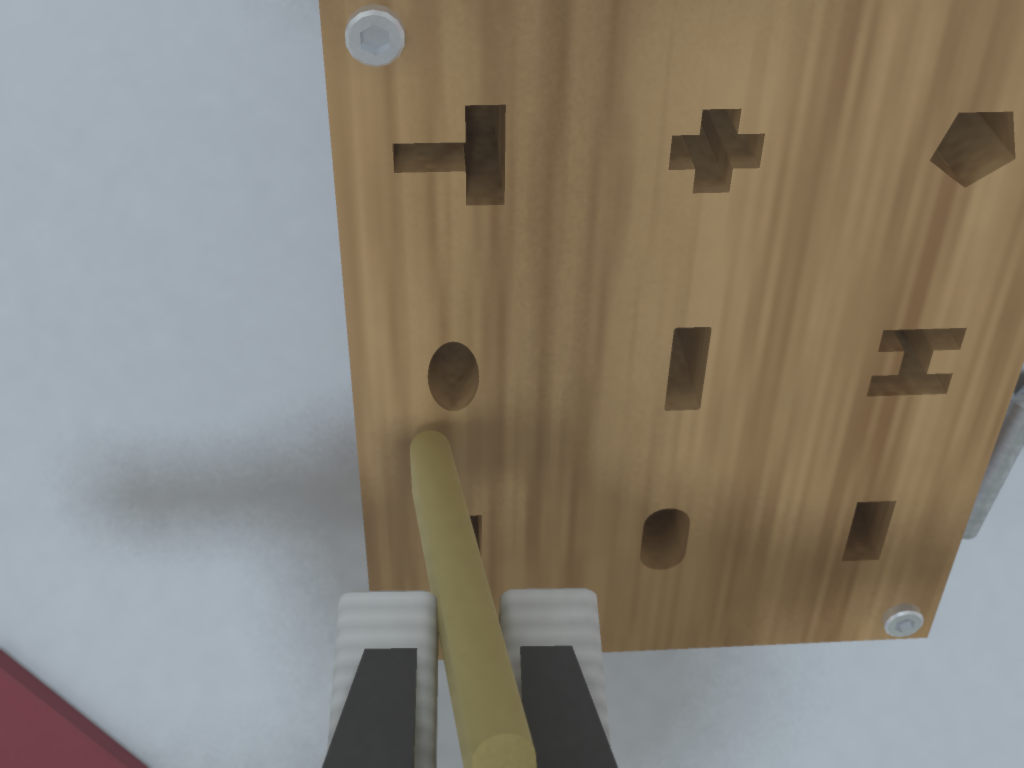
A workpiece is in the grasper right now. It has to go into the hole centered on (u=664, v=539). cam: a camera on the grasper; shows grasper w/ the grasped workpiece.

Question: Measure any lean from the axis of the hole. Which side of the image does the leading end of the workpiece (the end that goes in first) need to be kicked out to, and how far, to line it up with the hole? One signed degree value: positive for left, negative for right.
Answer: -7°
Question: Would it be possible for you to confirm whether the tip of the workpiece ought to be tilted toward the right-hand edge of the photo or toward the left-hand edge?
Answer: It ought to be tilted toward the right-hand edge.
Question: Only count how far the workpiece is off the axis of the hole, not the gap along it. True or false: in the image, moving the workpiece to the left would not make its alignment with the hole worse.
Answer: False
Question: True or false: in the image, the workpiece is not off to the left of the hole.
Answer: False
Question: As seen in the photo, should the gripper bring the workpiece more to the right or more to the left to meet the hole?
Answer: It should bring it more to the right.
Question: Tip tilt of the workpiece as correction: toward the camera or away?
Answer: As correction, the tip should be tilted 18° toward the camera.
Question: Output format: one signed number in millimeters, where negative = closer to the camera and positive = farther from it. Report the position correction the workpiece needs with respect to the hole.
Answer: 23.4
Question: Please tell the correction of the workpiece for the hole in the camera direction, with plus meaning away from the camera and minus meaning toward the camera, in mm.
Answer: +23.4 mm
